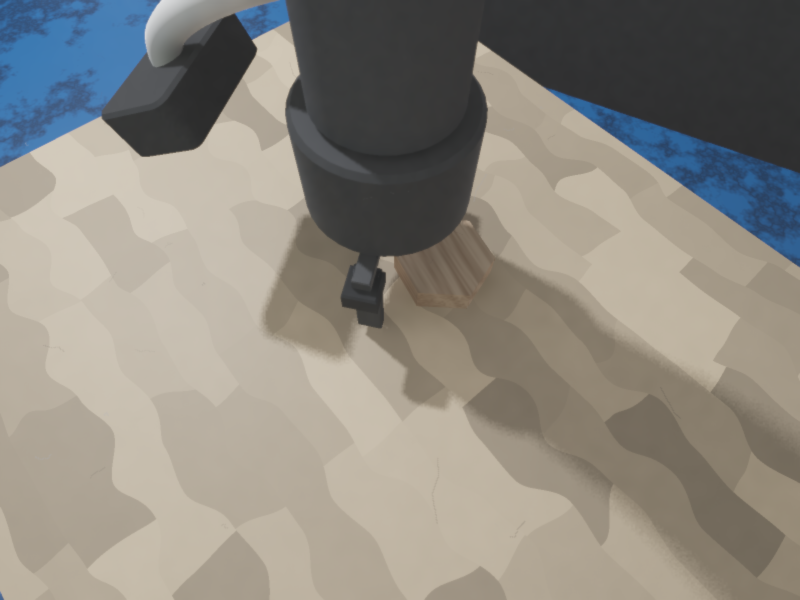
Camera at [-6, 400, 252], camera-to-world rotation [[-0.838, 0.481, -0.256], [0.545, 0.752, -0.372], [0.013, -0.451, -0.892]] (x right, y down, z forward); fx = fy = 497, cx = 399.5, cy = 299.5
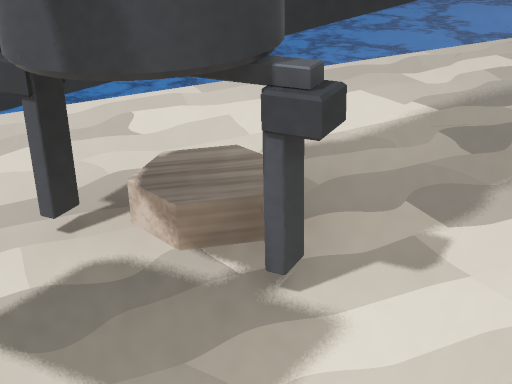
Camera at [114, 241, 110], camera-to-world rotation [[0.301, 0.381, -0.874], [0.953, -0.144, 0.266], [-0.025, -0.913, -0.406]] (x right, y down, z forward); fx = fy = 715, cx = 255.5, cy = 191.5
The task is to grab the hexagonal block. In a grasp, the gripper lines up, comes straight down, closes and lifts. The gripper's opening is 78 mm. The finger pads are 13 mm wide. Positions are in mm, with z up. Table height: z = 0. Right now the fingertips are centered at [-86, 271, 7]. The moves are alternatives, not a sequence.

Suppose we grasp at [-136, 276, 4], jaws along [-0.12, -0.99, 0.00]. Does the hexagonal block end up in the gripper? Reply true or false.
false

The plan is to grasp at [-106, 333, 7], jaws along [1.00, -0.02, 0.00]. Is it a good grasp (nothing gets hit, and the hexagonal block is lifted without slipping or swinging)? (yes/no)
no

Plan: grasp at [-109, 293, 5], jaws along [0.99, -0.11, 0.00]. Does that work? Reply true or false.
true
